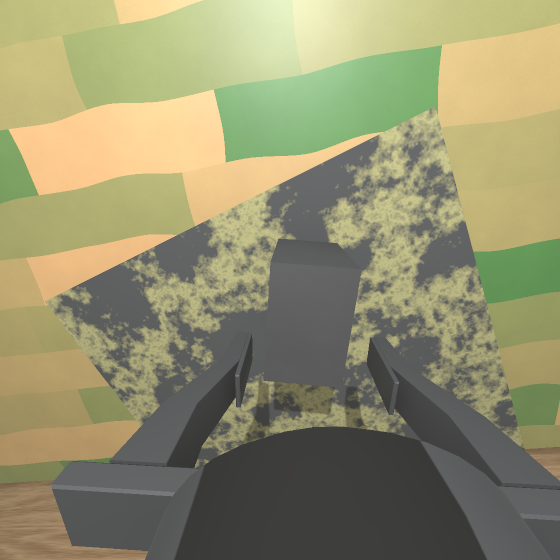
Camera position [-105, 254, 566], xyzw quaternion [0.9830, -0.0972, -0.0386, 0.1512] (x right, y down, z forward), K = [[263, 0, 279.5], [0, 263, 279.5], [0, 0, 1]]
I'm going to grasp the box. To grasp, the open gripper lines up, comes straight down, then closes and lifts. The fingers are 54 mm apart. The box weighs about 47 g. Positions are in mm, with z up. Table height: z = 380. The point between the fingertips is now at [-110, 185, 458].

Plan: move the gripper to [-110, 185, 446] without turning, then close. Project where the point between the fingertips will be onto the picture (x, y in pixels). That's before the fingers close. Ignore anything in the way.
[307, 337]

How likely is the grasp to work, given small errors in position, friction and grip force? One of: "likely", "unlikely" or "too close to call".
likely

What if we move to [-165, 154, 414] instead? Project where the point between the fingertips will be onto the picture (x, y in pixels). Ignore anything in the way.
[233, 365]

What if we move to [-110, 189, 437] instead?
[306, 320]
